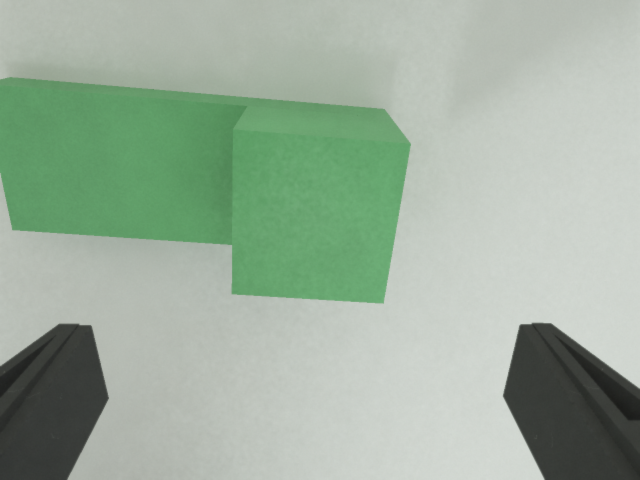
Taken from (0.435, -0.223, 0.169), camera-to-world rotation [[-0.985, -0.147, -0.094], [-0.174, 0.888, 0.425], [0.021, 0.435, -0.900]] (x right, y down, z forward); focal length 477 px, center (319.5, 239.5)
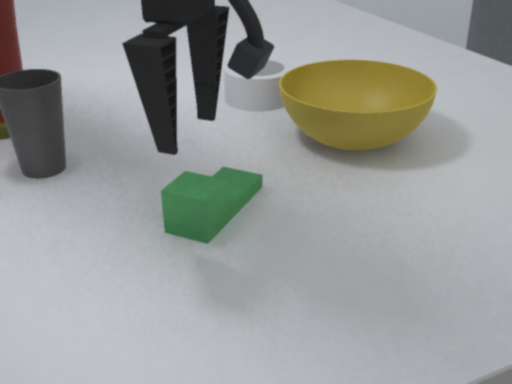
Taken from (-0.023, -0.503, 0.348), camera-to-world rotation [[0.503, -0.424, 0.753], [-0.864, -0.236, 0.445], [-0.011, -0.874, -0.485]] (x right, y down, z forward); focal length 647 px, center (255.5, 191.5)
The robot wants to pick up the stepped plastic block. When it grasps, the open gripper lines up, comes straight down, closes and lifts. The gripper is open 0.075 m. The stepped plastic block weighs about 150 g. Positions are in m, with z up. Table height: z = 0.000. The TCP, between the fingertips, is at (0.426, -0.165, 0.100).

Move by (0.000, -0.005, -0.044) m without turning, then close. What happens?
The fingers miss it, and close on air.
